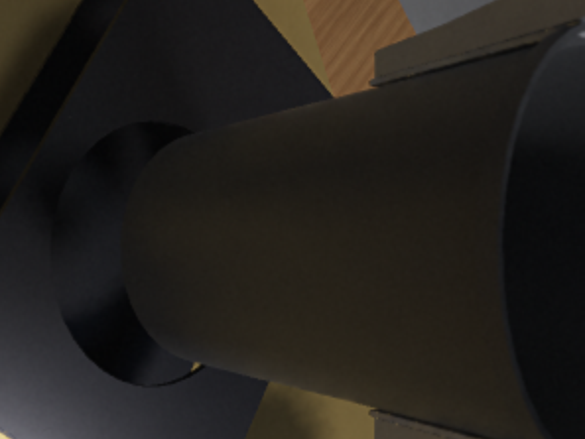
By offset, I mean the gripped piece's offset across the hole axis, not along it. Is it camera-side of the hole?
No.
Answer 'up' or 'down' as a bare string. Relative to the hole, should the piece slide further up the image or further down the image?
down
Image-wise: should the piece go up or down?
Down
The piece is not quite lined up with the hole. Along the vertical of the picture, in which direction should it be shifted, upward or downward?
Downward
